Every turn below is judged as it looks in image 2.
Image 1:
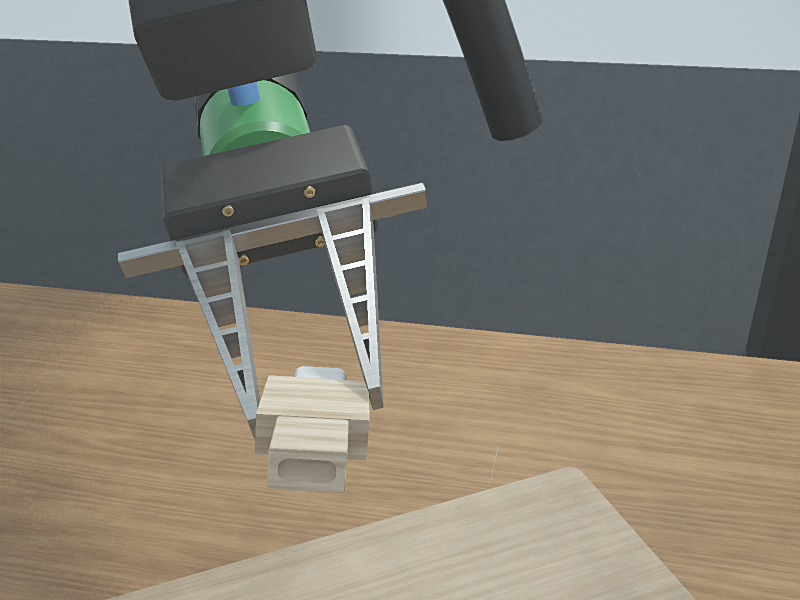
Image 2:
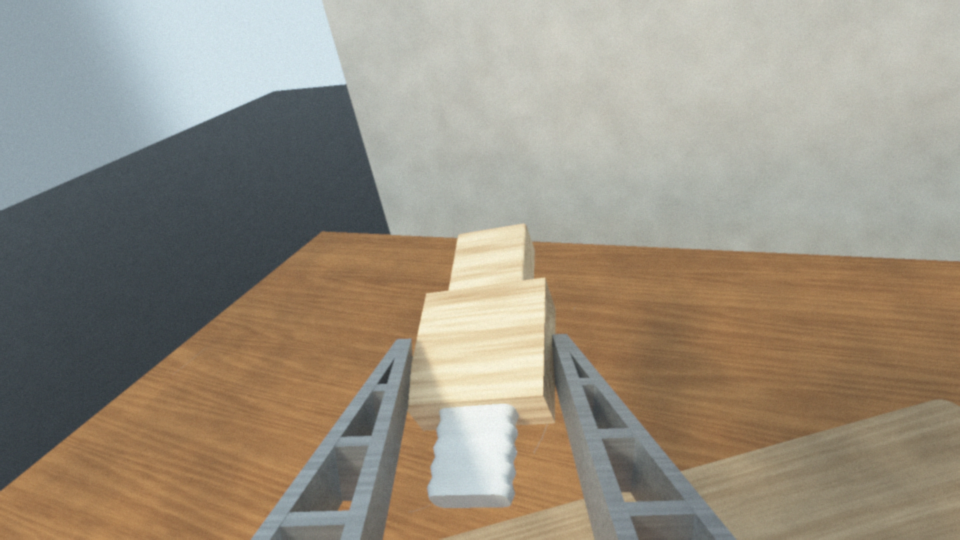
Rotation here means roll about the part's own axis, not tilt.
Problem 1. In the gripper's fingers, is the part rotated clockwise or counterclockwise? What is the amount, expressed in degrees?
counterclockwise, 16.4°
